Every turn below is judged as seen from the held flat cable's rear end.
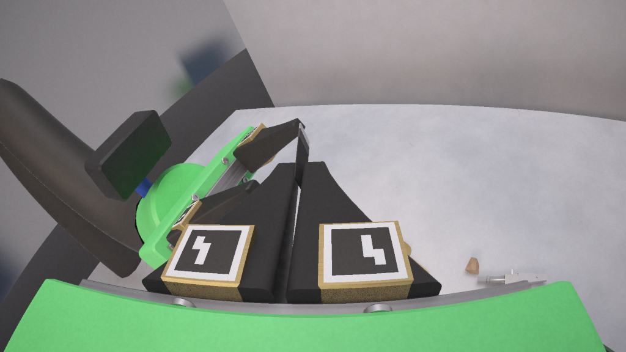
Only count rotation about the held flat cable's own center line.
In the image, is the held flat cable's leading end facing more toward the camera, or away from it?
Away

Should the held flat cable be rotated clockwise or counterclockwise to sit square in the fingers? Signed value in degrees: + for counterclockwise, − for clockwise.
-16
